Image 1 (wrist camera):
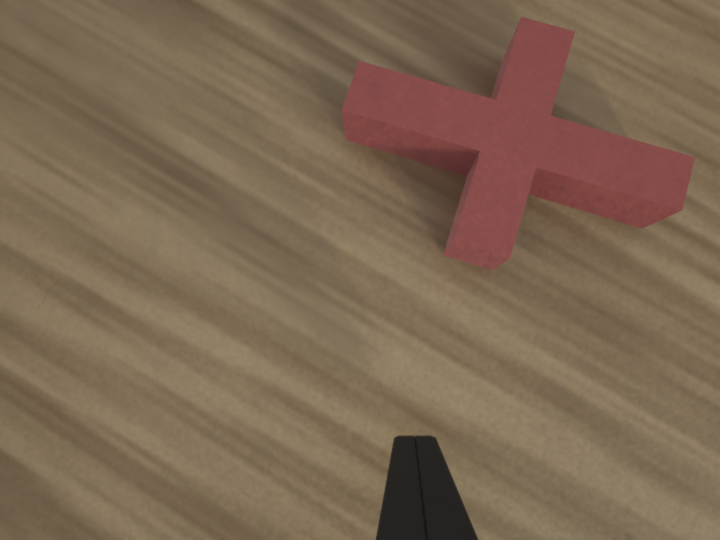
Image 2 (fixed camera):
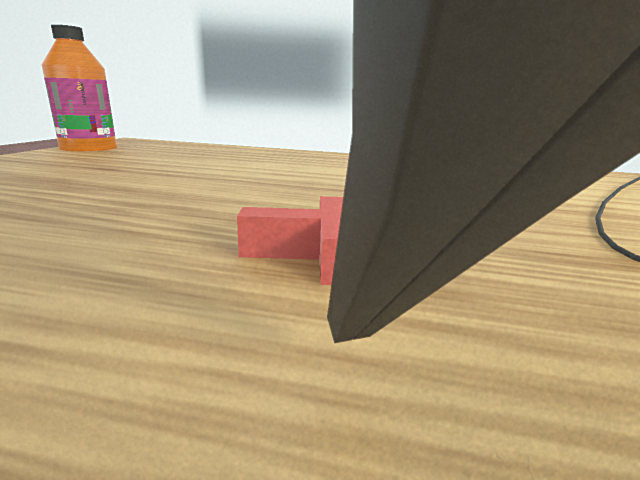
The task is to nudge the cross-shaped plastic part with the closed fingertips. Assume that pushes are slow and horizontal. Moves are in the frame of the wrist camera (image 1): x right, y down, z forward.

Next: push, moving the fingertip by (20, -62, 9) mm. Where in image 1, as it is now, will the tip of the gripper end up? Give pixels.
(485, 207)

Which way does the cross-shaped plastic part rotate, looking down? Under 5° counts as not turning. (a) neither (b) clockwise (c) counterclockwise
a
